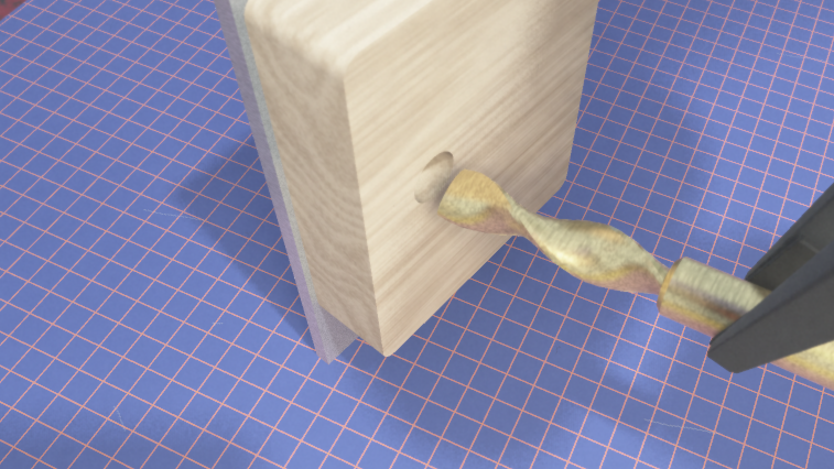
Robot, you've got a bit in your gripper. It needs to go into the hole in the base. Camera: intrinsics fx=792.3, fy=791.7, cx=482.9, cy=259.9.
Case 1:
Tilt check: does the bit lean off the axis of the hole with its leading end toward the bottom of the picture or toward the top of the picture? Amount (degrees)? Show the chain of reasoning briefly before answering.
Leading end at (452,192)
50 mm back along its center line: (668,283)
If it were straight, that would be at (647,321)
The difference has a component of 43.3 px toward the top of the picture
At about 5.17 px/mm, that's 43.3 / 5.17 = 8.4 mm
Its back end leans asin(8.4 / 50) = 10° that way, so its leading end points toward the bottom of the picture
So: 10° down
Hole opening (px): (434,177)
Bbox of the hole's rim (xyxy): [414, 151, 453, 202]
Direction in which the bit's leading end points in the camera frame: [-0.85, -0.39, 0.35]
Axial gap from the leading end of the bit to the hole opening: 5.2 mm
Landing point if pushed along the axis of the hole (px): (433,180)
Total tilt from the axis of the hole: 10°
